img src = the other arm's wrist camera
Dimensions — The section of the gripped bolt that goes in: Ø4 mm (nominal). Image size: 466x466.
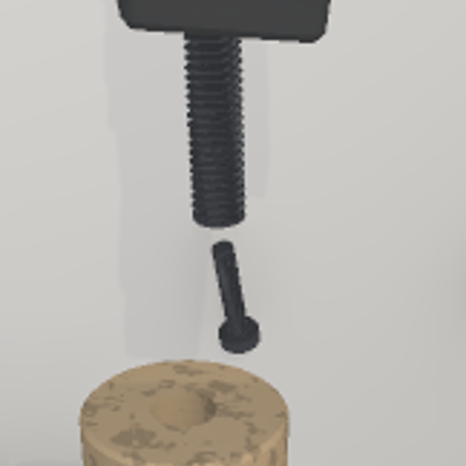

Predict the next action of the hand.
Swing the gripped bolt's back end 2 degrees right, pivoting on its tip. Shift the gripped bolt 2.8 mm left. Then guide it straight in.
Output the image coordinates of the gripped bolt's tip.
[219, 218]
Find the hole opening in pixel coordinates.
[184, 409]
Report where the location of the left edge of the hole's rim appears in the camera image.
[150, 409]
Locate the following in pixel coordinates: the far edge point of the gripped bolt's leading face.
[218, 208]
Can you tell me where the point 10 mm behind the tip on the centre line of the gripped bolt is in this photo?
[213, 76]
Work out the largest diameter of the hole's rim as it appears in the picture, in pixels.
67 px
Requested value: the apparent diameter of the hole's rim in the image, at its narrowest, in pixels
35 px
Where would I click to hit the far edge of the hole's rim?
[184, 392]
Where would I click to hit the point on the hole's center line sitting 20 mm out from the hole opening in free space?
[179, 166]
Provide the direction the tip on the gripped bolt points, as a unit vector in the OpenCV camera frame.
[0.04, 0.79, 0.61]
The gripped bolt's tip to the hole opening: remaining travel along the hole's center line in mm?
16.0 mm
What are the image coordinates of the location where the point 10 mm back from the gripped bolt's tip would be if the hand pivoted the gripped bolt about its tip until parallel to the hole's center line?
[219, 76]
